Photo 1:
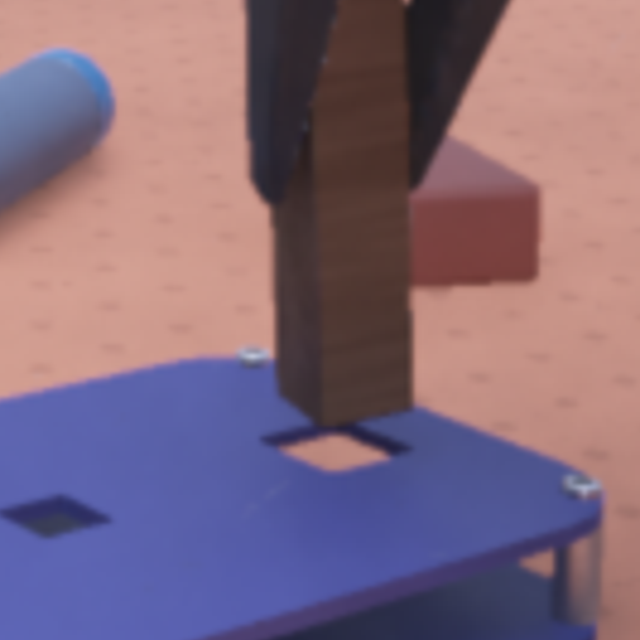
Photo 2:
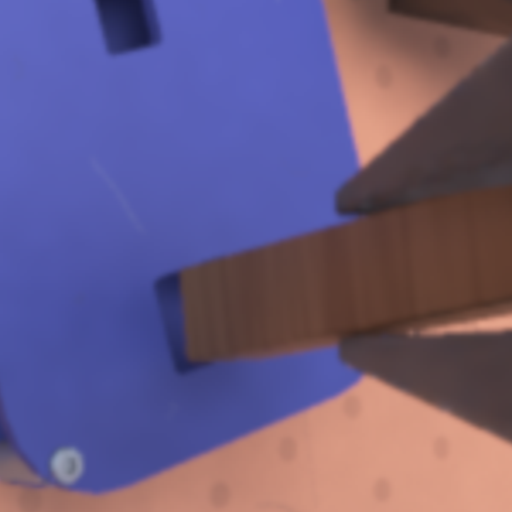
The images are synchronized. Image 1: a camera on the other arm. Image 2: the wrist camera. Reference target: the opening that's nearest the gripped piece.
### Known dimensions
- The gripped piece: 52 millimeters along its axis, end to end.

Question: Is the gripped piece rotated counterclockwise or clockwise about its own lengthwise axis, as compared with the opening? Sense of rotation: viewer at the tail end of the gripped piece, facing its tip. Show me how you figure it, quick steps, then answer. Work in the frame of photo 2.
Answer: Across its tip, its midline runs from (216, 271) to (223, 358)
Matched to the opening, that would run from (206, 273) to (233, 356)
So it's rolled about 16° clockwise
Final answer: Clockwise
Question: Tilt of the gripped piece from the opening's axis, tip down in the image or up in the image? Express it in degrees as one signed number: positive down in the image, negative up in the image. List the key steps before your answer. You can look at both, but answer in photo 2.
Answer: Tip at (219, 314)
30 mm back along its center line: (401, 273)
If it were straight, that would be at (410, 302)
The difference has a component of 29.3 px up in the image
At about 9.92 px/mm, that's 29.3 / 9.92 = 3.0 mm
Its tail end leans asin(3.0 / 30) = 6° that way, so its tip points down in the image
Final answer: 6
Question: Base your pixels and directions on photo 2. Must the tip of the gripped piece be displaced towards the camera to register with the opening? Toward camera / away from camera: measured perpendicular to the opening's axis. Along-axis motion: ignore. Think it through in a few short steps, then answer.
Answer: Photo 2: tip at (219, 314), opening at (202, 314)
Photo 1: tip at (344, 403), opening at (335, 444)
Let g be the gap along the axis, d the offset away from photo 2's camera, and s the offset downward in photo 2
s ≈ 0.2 mm
In photo 2 it looks 2.0 mm out along the axis: 0.63 g + 0.78 d = 2.0
In photo 1 it looks 4.1 mm out along the axis: 0.95 g + 0.28 d + 0.16 s = 4.1
Solving: g = 4.6 mm, d = -1.2 mm
Final answer: No
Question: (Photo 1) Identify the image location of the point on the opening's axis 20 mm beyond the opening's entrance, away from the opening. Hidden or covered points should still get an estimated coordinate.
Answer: (344, 256)
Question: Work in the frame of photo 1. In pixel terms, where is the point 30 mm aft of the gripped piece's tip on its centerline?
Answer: (337, 124)
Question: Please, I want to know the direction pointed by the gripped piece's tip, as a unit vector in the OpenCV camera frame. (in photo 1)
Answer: [0.03, 0.99, 0.16]
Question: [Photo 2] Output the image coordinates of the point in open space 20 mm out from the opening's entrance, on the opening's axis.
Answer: (317, 306)
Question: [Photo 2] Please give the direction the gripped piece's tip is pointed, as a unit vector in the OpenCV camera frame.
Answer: [-0.47, 0.11, 0.88]
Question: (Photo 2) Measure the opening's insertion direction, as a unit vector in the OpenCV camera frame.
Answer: [-0.50, 0.02, 0.86]
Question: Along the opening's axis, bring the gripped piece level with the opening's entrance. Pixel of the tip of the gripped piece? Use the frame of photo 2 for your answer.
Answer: (195, 316)
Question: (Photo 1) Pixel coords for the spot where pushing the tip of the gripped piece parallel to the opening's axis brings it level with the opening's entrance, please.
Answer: (342, 447)
